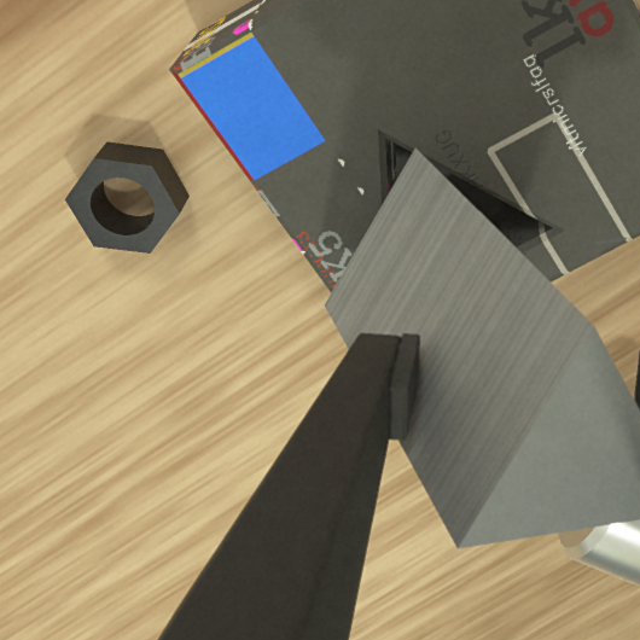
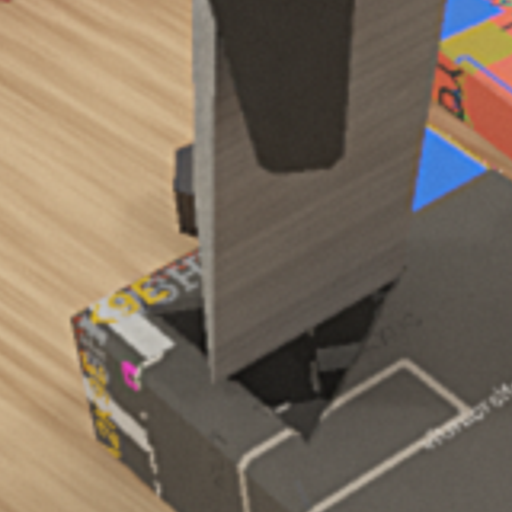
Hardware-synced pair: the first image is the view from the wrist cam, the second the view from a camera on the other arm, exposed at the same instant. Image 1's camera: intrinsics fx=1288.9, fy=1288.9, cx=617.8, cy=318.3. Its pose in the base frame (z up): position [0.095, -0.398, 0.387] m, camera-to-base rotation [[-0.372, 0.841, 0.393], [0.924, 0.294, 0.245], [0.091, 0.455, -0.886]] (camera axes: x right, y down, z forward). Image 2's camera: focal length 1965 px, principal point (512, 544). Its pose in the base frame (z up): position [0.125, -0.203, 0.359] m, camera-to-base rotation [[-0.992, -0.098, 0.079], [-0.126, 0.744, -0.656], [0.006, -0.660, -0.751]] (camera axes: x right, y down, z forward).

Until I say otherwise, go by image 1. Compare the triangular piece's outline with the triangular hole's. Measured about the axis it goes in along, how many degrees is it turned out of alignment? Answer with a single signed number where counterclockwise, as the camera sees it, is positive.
-33 degrees
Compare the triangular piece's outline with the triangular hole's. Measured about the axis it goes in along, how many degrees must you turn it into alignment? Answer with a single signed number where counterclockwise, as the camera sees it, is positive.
+33 degrees
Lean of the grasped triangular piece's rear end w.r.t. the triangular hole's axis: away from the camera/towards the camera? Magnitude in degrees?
6 degrees towards
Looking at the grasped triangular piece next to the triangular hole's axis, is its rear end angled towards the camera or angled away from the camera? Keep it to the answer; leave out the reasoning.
towards
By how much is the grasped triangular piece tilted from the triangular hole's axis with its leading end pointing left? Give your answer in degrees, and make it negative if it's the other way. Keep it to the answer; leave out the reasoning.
+17
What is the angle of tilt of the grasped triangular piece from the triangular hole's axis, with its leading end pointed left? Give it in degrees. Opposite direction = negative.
+17
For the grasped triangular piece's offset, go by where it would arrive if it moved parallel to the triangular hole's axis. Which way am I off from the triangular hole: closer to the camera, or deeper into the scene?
Deeper into the scene.
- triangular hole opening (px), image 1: (444, 230)
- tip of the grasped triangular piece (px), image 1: (414, 249)
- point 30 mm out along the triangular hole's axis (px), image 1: (438, 314)
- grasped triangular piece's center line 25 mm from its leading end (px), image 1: (459, 306)
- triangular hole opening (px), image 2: (286, 337)
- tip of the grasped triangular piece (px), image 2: (270, 280)
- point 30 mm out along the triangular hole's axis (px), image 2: (264, 138)
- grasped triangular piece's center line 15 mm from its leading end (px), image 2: (273, 210)
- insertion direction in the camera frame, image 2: [-0.01, 0.66, 0.75]
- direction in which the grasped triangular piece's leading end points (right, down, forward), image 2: [-0.14, 0.42, 0.90]
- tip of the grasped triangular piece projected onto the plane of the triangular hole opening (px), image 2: (273, 313)
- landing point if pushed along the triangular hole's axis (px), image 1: (416, 235)
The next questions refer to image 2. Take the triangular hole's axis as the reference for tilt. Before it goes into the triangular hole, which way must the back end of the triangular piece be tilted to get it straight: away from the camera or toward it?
The back end must be tilted 17° away from the camera.
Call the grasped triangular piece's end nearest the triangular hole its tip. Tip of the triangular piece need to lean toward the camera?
Yes
